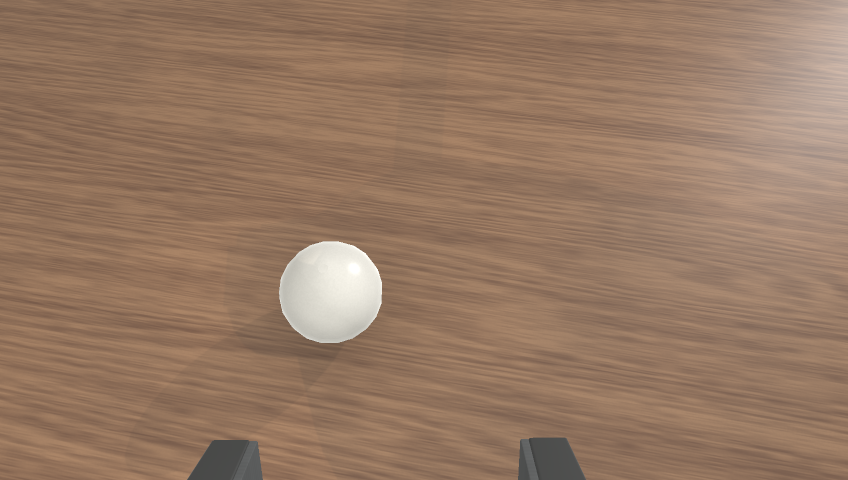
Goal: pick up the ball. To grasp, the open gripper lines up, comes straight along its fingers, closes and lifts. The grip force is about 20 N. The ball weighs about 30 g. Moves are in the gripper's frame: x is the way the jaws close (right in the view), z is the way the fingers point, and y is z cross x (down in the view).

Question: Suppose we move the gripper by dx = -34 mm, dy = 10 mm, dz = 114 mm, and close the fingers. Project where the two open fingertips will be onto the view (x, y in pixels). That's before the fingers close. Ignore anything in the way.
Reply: (258, 305) and (401, 304)

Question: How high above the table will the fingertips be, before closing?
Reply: 24 mm

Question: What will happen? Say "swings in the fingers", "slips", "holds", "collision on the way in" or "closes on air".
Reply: holds
